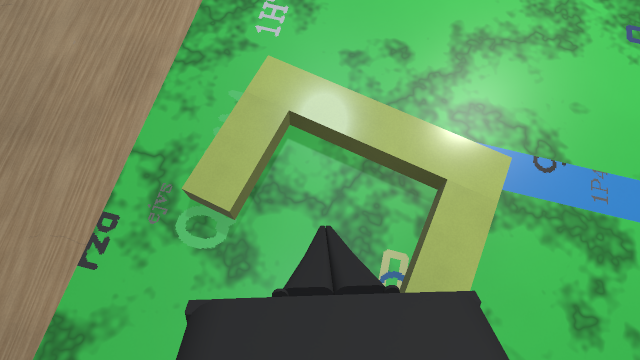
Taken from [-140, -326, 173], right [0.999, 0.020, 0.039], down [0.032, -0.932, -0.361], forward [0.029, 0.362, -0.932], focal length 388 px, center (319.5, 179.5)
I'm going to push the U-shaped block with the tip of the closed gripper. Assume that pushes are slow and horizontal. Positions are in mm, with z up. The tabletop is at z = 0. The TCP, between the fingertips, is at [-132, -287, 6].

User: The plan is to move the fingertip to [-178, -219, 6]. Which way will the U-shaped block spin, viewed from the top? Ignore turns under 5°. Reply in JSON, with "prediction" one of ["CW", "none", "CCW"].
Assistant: {"prediction": "CW"}

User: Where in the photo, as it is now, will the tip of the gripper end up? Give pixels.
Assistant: [235, 96]

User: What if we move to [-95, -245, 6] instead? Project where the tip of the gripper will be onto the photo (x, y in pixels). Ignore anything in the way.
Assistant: [403, 150]

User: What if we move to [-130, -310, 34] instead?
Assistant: [332, 280]

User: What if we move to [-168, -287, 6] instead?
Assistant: [240, 230]

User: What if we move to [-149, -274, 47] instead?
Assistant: [281, 168]
